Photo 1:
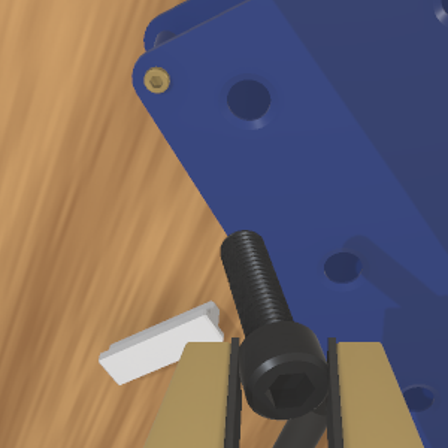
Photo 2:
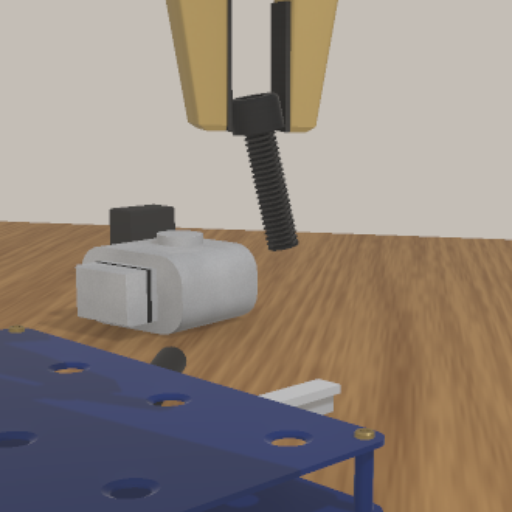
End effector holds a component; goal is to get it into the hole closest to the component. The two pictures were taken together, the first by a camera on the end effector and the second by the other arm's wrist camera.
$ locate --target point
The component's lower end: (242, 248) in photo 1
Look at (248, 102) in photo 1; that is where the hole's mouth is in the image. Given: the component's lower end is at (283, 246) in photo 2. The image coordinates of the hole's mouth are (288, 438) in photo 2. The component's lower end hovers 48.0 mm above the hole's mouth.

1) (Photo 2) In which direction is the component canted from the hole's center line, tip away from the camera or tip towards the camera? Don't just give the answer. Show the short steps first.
If it were straight, the component would be seen about 81° from end-on
It's seen about 78° from end-on
Its back end leans 81 - 78 = 3° towards the camera, so its tip points away from the camera
Answer: Away
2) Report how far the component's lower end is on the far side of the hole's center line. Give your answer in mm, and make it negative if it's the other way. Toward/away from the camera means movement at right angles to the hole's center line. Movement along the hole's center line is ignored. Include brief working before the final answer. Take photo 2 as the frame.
Photo 2: tip at (283, 246), hole at (288, 438)
Photo 1: tip at (242, 248), hole at (248, 102)
Let g be the gap along the axis, d the offset away from photo 2's camera, and s the offset to the right in photo 2
s ≈ -1.5 mm
In photo 2 it looks 46.8 mm out along the axis: 0.95 g + 0.32 d = 46.8
In photo 1 it looks 24.1 mm out along the axis: 0.42 g + 0.89 d - 0.19 s = 24.1
Solving: g = 47.9 mm, d = 4.2 mm
Answer: 4.2
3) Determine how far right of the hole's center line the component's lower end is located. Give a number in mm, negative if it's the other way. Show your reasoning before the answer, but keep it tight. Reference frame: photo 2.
Tip at (283, 246), hole at (288, 438)
Gap along the axis ≈ 48.0 mm
Pushed straight in, it lands at (282, 432)
Its miss has a component of 6.1 px left
Scale that way ≈ 3.99 px/mm
Offset = 6.1 / 3.99 = 1.5 mm
Answer: -1.5
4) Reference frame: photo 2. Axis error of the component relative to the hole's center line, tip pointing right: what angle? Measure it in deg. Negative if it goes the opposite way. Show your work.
Tip at (283, 246)
30 mm back along its center line: (257, 124)
If it were straight, that would be at (284, 122)
The difference has a component of 26.4 px left
At about 4.27 px/mm, that's 26.4 / 4.27 = 6.2 mm
Its back end leans asin(6.2 / 30) = 12° that way, so its tip points right
Answer: 12
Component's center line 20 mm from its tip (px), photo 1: (266, 319)
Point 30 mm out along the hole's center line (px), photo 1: (243, 173)
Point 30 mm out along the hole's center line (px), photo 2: (289, 322)
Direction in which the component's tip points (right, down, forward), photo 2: [0.15, 0.93, 0.32]
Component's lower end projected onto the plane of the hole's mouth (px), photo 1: (250, 122)
